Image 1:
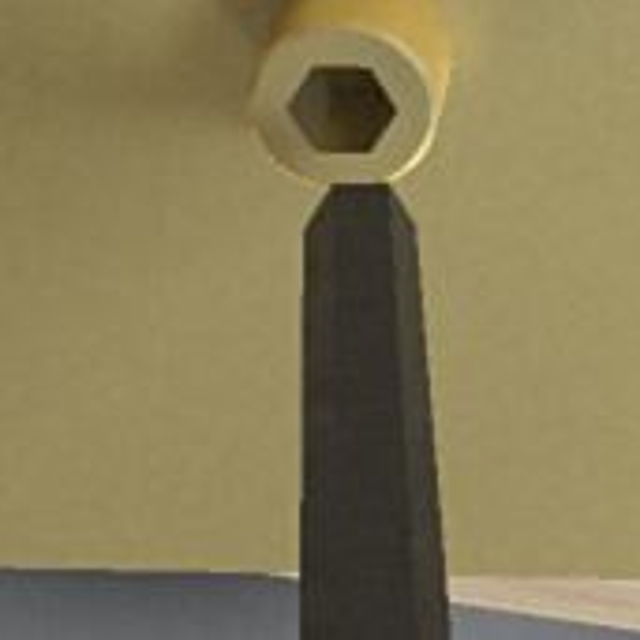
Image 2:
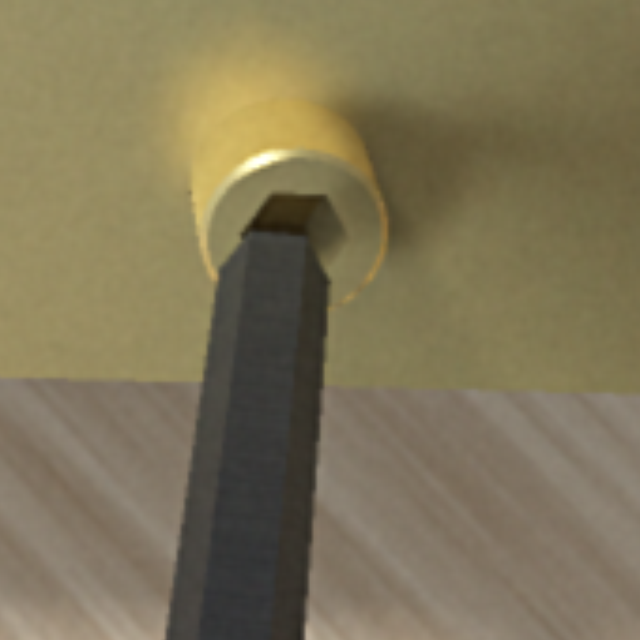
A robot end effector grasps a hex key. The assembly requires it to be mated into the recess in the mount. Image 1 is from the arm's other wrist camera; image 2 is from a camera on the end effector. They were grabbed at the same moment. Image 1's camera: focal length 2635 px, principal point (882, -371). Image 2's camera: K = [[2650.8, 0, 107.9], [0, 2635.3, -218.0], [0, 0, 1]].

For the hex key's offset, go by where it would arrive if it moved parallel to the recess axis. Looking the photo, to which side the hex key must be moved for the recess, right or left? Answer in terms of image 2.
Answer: Right
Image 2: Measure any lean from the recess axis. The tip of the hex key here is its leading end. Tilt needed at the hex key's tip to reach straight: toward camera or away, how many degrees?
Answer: Away, 2°
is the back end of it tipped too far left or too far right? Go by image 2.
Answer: left
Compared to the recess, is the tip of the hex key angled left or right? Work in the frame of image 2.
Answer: Right.
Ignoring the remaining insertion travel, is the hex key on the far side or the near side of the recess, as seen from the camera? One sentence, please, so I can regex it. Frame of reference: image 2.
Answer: It is on the near side.
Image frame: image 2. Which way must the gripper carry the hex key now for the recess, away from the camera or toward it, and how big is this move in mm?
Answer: Away from the camera, 3 mm.
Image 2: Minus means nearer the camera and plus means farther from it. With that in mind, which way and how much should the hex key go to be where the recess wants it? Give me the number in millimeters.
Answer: +3 mm
